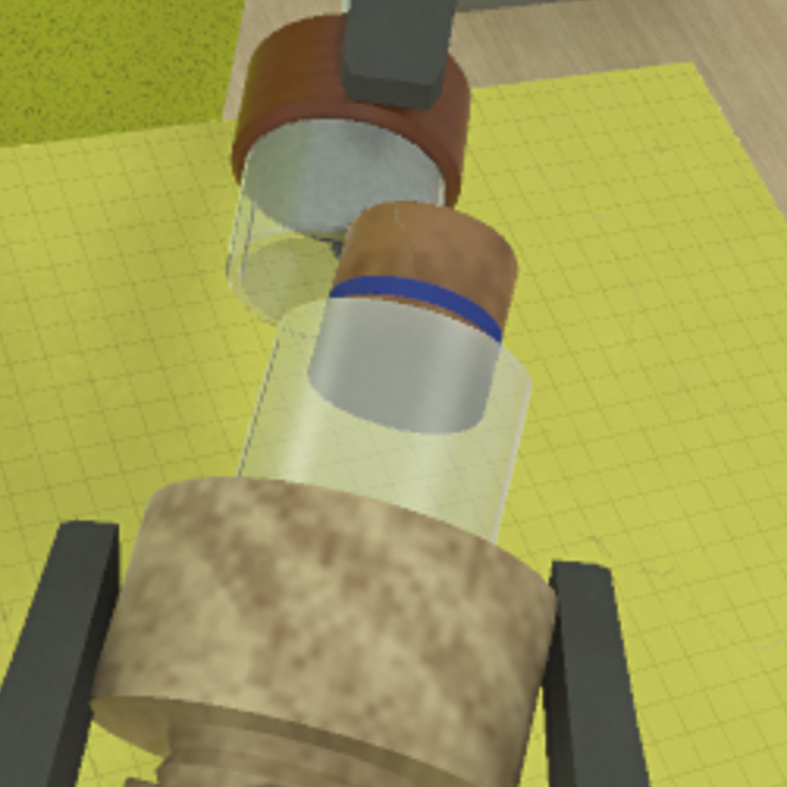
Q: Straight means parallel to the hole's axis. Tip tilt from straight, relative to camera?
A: 7° toward the camera.
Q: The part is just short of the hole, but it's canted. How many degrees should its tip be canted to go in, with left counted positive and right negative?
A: +6°
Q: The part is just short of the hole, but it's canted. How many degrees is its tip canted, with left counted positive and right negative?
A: -6°
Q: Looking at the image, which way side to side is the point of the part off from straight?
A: Right
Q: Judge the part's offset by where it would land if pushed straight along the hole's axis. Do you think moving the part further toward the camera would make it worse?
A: Yes
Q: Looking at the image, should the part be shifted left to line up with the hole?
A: Yes
